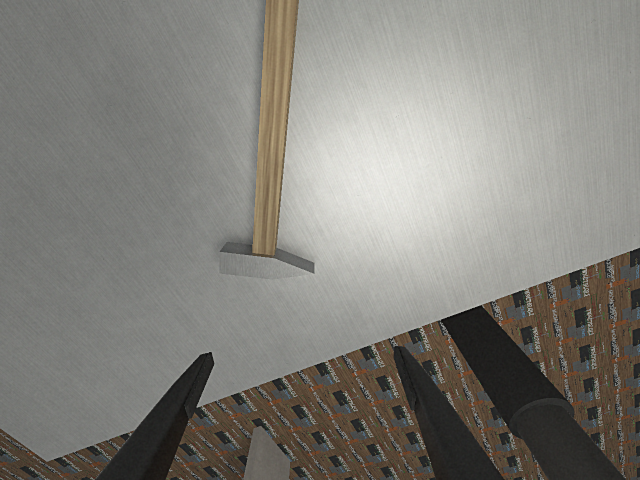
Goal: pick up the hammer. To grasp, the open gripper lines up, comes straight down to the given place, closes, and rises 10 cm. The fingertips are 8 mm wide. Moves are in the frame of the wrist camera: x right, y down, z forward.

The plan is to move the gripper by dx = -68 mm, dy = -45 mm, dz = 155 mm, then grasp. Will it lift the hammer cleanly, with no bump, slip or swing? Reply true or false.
true

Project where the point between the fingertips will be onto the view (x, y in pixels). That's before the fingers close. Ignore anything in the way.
(246, 249)

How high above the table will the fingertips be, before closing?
15 mm

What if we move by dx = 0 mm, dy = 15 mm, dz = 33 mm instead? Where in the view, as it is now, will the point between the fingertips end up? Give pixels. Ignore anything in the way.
(306, 357)

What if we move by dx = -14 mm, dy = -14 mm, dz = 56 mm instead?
(287, 300)

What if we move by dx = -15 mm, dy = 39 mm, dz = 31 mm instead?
(281, 397)

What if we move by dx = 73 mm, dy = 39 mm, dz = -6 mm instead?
(459, 442)
